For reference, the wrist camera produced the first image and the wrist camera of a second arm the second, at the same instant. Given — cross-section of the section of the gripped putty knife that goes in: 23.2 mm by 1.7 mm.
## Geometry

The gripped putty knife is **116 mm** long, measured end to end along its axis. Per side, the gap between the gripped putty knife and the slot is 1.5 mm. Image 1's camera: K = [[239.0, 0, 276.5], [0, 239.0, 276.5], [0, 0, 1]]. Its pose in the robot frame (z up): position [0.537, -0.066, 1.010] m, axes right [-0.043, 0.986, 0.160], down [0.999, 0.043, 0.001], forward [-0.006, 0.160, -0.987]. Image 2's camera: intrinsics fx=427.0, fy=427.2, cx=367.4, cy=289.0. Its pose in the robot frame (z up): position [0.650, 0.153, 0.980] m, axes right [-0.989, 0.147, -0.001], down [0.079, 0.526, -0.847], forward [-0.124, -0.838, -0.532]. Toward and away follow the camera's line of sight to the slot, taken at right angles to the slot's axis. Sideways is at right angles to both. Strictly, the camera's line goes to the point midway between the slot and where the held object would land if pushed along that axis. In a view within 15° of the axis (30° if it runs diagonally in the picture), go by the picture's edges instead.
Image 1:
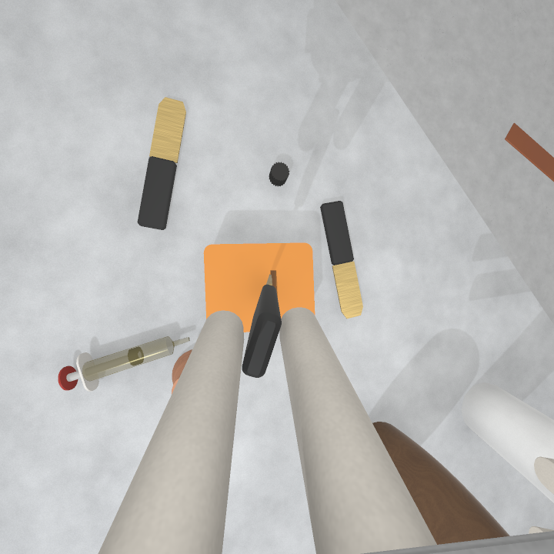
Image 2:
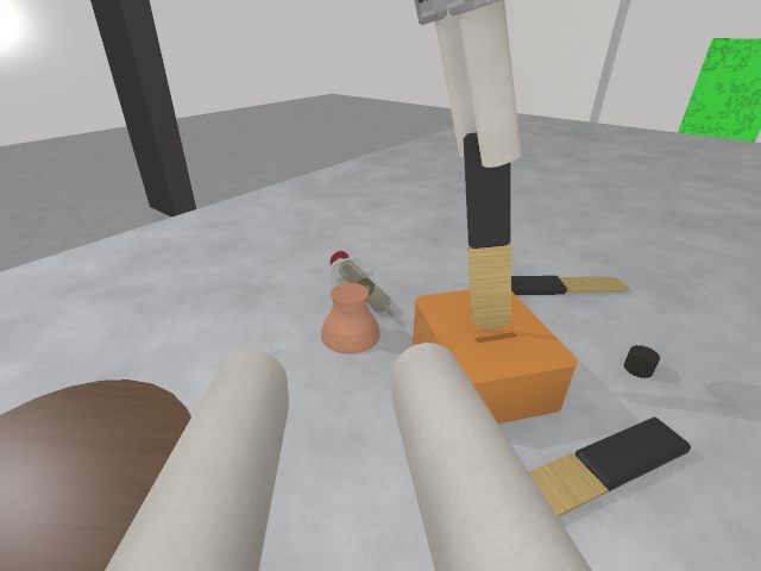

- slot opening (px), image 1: (273,286)
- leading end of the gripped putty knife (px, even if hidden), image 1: (265,287)
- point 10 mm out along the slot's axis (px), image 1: (275,287)
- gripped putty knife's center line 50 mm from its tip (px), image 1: (264,301)
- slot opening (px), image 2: (496,336)
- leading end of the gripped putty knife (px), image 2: (491,328)
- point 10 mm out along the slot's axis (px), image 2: (498,323)
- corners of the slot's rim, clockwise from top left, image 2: (474,337), (513,331), (517,336), (477,342)
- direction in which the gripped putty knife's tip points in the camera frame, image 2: [0.15, 0.89, 0.44]
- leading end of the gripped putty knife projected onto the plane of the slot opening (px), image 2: (491,330)
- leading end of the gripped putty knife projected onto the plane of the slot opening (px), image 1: (265,287)
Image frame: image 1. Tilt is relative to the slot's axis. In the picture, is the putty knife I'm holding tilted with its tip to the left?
No
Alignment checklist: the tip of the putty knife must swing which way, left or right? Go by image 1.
left
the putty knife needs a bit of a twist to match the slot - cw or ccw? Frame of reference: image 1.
ccw
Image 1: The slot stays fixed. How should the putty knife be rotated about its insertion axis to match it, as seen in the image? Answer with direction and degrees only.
counterclockwise 20 degrees
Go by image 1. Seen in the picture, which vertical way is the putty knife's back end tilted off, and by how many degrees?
Down, 7°
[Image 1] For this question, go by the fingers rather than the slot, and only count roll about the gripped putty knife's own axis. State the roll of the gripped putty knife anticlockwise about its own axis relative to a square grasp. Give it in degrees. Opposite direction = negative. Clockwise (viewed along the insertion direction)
-19
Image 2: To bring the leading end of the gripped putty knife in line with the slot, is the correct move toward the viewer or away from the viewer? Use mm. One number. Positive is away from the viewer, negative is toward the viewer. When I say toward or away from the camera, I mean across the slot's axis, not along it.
-5.6
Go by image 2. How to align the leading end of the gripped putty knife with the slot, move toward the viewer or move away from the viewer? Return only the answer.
toward
